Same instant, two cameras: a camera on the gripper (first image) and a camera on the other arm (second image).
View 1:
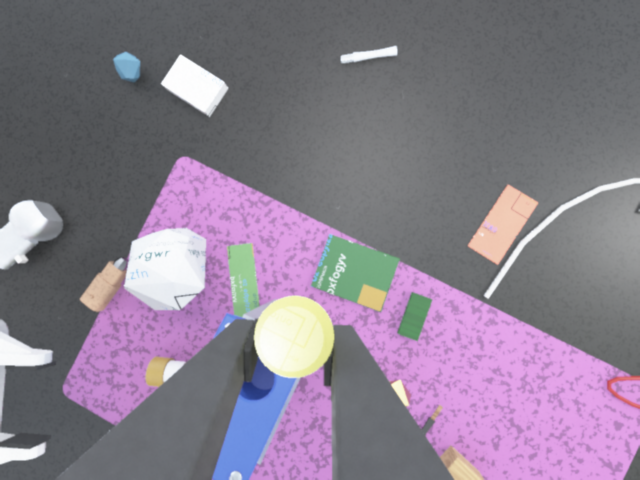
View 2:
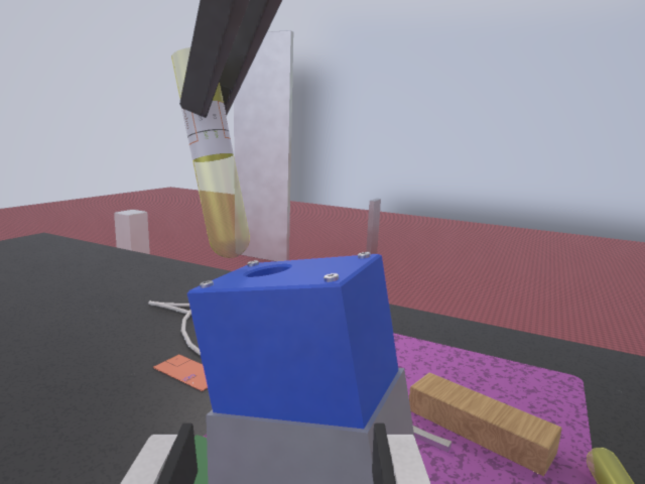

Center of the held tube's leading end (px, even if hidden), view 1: (288, 342)
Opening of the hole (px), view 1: (254, 379)
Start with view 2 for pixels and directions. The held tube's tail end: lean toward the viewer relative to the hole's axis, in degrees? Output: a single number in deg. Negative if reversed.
-5
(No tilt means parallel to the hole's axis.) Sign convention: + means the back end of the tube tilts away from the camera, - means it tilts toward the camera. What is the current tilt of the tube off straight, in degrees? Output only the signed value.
+5
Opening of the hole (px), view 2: (267, 270)
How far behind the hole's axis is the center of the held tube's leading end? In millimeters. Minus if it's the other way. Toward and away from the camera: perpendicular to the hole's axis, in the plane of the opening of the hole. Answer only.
18.4
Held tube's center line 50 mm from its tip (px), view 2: (210, 145)
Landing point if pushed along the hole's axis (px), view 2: (235, 268)
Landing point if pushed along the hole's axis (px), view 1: (289, 342)
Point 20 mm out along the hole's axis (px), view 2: (258, 222)
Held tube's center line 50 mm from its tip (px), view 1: (290, 339)
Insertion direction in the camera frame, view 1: [-0.01, 0.26, 0.97]
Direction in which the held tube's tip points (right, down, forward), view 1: [-0.10, 0.28, 0.96]
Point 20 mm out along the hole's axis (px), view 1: (246, 384)
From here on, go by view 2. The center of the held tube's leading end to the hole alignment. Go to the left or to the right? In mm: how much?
Right, 13.2 mm
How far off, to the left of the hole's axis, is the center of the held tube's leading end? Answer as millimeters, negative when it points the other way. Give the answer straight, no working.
13.2
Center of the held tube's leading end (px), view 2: (233, 257)
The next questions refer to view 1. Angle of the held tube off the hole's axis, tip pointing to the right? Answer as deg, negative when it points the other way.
-5
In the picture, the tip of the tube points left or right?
left
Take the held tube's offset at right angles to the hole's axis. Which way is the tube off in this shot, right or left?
It's off to the right.
